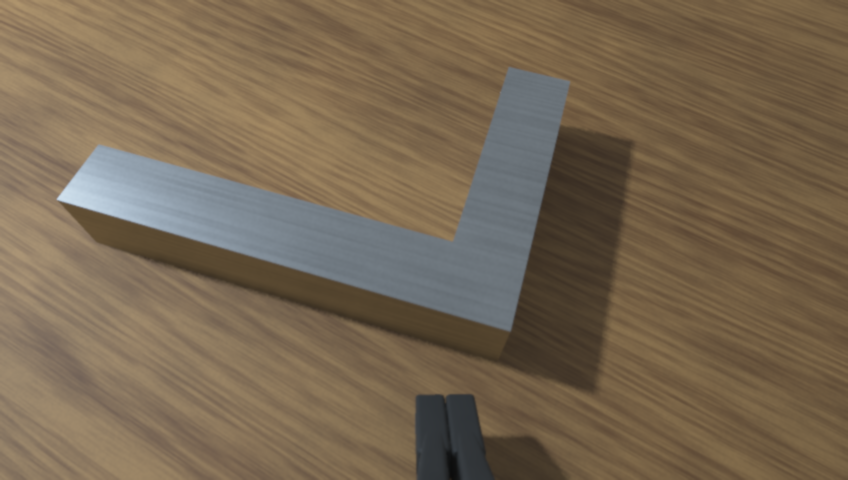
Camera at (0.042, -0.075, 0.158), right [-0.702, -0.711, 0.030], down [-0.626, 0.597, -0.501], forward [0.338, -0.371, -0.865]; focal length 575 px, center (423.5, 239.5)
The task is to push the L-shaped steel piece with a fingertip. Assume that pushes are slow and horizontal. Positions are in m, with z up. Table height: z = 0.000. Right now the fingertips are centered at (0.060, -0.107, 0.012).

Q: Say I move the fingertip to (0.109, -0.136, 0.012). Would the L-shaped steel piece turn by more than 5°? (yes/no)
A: yes

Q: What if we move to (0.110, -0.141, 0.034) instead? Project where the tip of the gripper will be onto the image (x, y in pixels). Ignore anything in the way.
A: (404, 168)

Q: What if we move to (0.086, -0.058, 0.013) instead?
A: (216, 477)

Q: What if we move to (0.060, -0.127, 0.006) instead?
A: (495, 364)

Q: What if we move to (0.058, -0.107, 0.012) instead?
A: (449, 416)

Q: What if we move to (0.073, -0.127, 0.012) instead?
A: (461, 323)
